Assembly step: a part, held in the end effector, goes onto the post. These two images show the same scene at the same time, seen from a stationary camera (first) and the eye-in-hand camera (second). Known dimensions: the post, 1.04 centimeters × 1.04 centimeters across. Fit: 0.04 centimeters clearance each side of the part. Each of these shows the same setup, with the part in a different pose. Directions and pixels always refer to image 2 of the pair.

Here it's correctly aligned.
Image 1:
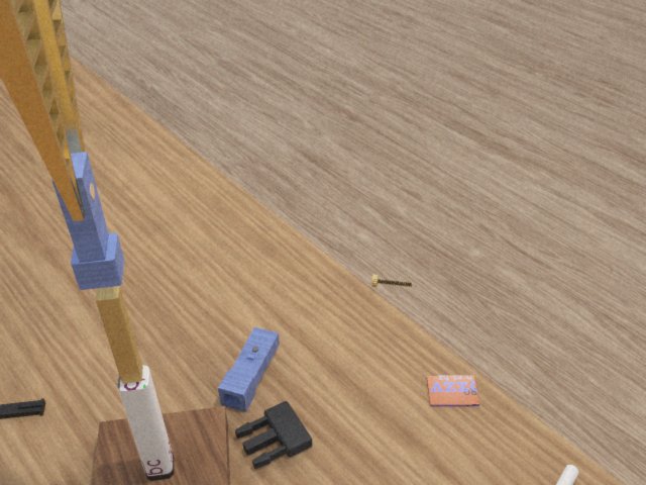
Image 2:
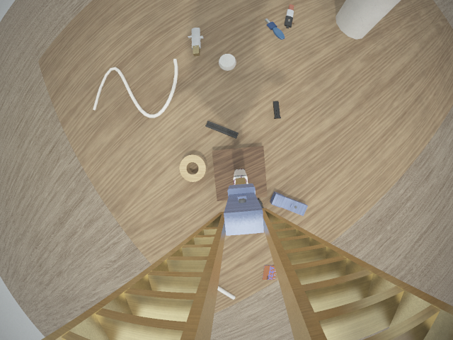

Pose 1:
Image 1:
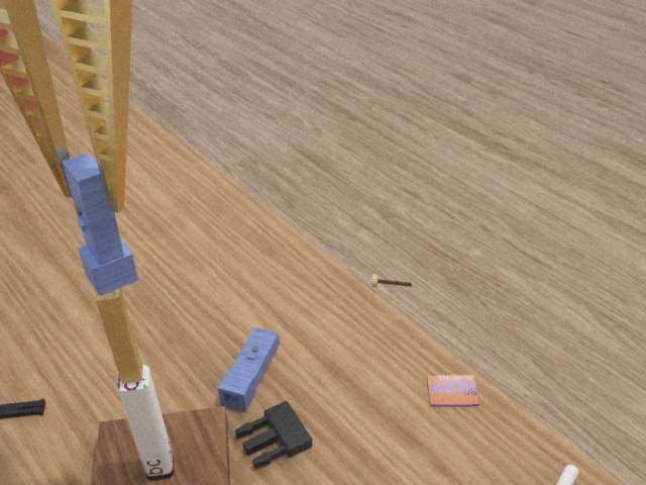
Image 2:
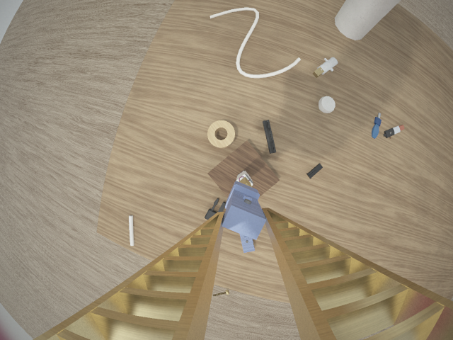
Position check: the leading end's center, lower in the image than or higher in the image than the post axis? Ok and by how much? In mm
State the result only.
Lower, 2.4 mm
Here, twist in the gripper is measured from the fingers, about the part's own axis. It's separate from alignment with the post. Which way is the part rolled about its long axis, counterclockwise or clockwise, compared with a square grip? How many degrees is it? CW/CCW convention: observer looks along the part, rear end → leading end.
Clockwise, 28.5 deg
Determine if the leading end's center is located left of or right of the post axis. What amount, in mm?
Left, 2.7 mm
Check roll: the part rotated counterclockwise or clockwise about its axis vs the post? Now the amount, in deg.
Counterclockwise, 26.9 deg
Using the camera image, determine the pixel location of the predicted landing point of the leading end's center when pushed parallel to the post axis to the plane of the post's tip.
(241, 195)
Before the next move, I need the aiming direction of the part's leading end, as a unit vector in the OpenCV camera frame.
[0.06, -0.09, 0.99]

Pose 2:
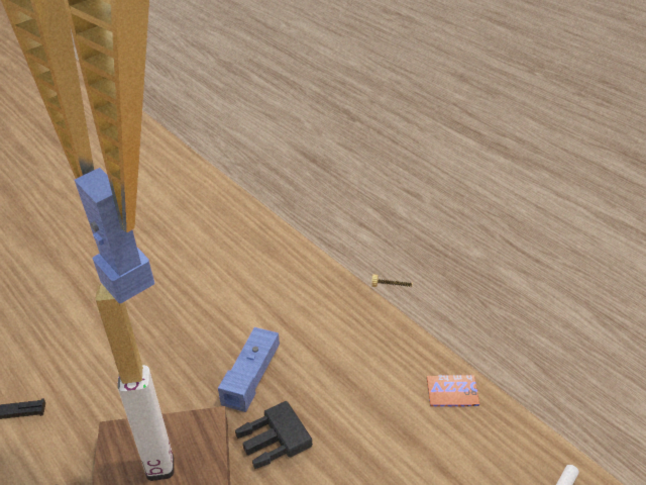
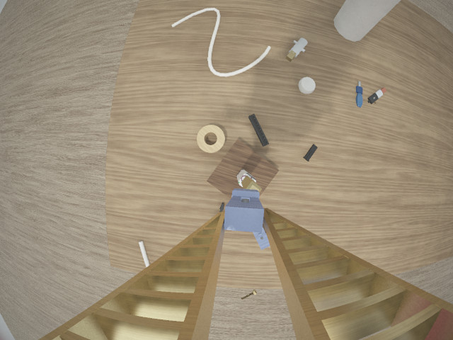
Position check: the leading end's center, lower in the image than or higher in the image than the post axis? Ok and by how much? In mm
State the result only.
Lower, 7.8 mm
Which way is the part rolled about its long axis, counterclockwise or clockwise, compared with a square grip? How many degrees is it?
Clockwise, 9.1 deg
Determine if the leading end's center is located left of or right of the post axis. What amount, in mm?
Left, 6.5 mm
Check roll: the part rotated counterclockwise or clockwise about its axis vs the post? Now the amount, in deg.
Counterclockwise, 32.8 deg
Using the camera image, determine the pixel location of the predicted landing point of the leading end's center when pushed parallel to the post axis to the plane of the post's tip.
(244, 200)
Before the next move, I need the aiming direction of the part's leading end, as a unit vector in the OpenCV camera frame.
[0.10, 0.00, 0.99]
